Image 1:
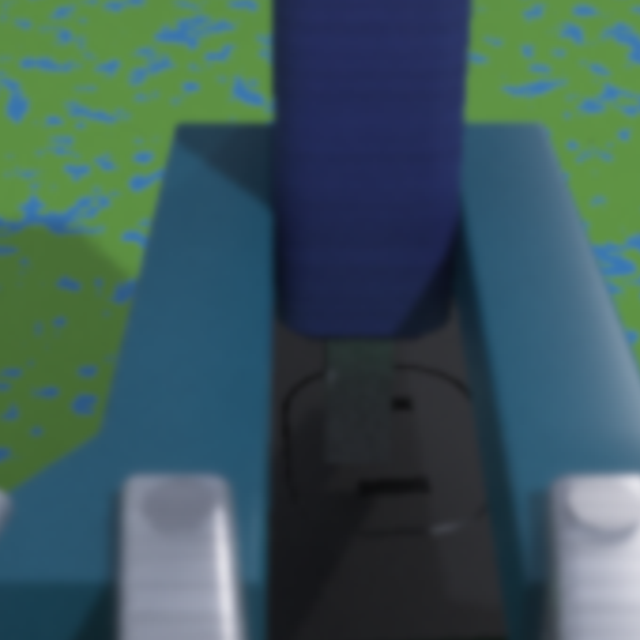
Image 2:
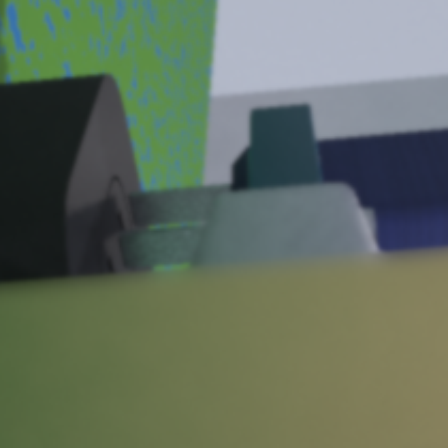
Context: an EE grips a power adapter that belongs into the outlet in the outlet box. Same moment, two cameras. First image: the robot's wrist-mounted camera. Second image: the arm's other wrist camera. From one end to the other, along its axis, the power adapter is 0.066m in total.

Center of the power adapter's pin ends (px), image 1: (355,419)
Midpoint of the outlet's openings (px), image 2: (118,252)
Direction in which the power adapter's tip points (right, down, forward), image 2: [-1.00, 0.08, 0.05]
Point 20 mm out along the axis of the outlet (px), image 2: (237,242)
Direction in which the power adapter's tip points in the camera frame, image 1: [0.00, 0.86, 0.51]
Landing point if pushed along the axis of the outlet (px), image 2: (116,230)
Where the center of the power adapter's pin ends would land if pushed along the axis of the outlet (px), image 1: (355,431)
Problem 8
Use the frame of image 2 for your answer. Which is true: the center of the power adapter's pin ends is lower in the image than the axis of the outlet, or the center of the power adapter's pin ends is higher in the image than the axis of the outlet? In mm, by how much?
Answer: Higher, 3.7 mm
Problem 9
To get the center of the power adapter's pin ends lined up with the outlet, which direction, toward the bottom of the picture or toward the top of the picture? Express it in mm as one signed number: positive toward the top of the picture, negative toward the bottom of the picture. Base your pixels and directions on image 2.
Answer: -3.7
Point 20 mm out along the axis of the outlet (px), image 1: (392,283)
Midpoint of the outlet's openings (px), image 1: (386,444)
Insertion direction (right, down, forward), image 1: [0.00, 0.86, 0.51]
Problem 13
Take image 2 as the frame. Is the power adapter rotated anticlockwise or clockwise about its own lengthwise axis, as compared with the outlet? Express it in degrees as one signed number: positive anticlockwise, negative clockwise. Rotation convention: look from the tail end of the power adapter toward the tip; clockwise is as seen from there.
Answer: -4
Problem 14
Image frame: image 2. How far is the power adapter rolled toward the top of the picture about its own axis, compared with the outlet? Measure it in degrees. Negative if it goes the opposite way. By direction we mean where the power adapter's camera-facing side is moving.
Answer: 4
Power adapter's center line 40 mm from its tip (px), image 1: (363,71)
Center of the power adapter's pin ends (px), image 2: (126,229)
